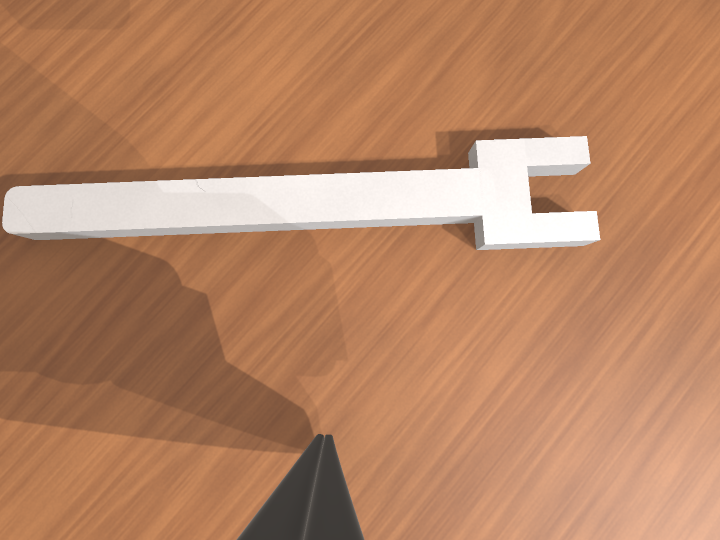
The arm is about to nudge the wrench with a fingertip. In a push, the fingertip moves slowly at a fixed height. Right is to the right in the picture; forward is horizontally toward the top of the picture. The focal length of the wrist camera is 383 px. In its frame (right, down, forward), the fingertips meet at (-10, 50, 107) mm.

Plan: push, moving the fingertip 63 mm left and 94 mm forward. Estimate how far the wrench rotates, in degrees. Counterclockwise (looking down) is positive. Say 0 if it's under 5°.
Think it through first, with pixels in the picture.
The push goes from (324, 449) to (129, 134).
In the picture, it goes mostly up.
The center of mass is at (327, 202).
The push's line passes left of the center of mass.
Pushing up, left of the center of mass, turns it clockwise.
Answer: -19

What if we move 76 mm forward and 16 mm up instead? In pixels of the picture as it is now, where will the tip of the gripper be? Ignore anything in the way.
(322, 166)

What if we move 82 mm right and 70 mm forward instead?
(598, 204)

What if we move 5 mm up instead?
(323, 456)

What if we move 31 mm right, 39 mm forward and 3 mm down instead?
(431, 310)

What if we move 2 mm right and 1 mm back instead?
(333, 454)
